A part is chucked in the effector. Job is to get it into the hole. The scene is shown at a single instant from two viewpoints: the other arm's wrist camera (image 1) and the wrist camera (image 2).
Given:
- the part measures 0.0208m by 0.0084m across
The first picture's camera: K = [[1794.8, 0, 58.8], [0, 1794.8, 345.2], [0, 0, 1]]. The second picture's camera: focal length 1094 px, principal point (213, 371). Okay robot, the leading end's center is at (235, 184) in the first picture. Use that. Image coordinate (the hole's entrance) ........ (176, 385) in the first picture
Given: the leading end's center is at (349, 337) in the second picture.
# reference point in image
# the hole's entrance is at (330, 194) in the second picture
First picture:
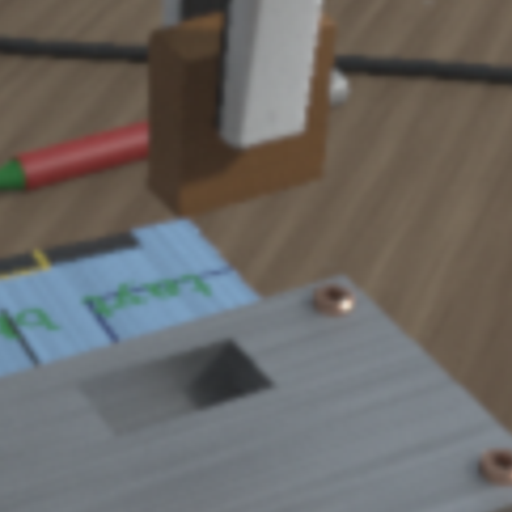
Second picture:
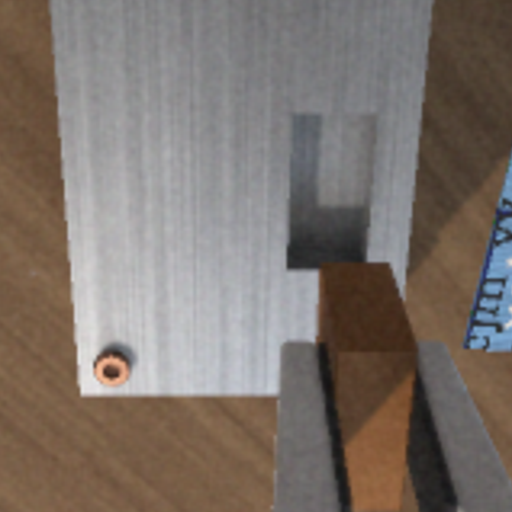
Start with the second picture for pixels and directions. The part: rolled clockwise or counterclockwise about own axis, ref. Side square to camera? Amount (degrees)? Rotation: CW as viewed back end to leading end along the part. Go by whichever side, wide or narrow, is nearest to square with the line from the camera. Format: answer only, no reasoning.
Clockwise, 13.9°
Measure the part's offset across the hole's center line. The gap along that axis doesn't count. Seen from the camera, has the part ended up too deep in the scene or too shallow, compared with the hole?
Too deep
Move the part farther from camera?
No
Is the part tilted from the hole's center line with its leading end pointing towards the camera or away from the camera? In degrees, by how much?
Away, 1.4°
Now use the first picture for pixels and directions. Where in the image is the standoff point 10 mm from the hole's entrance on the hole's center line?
(179, 326)
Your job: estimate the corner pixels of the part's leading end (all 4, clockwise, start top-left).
(146, 189), (288, 148), (323, 180), (179, 222)
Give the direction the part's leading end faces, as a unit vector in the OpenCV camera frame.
[0.02, 0.78, 0.62]
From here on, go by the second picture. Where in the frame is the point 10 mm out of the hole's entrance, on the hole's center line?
(336, 221)
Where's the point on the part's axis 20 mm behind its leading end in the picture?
(367, 422)
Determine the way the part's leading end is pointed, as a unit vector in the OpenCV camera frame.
[0.01, -0.49, 0.87]
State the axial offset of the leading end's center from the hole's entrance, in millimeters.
30.1 mm
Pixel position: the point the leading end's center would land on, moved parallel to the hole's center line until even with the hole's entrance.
(329, 239)
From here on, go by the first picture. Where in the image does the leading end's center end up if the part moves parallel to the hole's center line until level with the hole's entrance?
(221, 370)
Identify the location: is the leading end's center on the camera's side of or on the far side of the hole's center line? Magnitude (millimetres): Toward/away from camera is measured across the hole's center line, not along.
Far side, 3.9 mm
